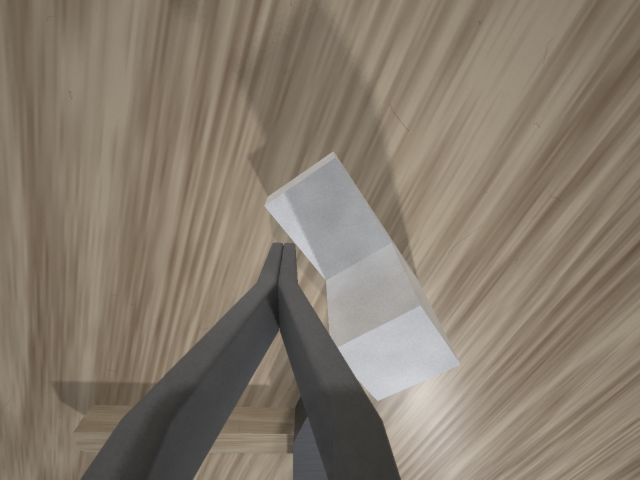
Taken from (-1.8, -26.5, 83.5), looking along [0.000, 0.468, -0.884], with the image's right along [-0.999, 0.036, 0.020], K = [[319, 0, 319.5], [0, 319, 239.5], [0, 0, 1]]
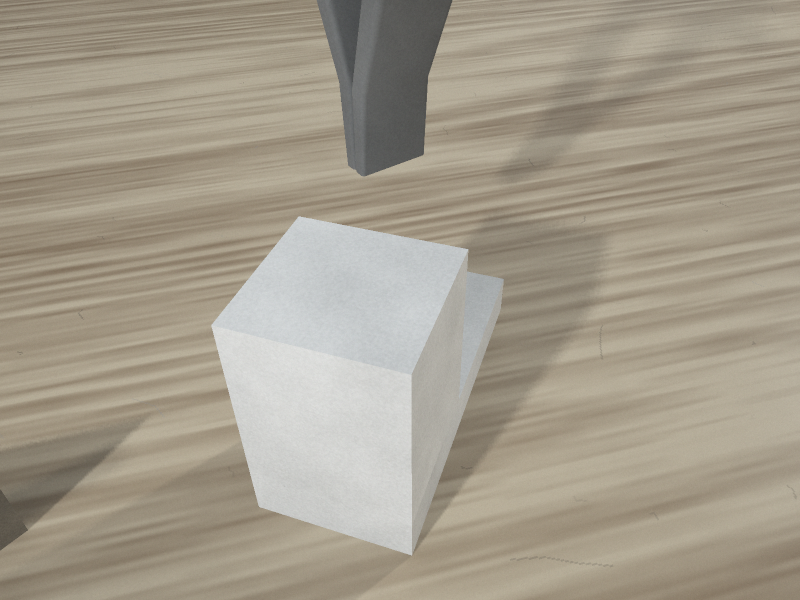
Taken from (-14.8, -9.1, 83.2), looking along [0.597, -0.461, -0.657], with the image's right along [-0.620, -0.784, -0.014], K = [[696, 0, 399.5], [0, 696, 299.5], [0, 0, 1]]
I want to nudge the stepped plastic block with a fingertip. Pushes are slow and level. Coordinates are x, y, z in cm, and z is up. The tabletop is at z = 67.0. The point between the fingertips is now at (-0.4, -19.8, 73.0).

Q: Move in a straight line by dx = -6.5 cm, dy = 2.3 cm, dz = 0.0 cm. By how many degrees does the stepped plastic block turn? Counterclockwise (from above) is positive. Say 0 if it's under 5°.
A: -29
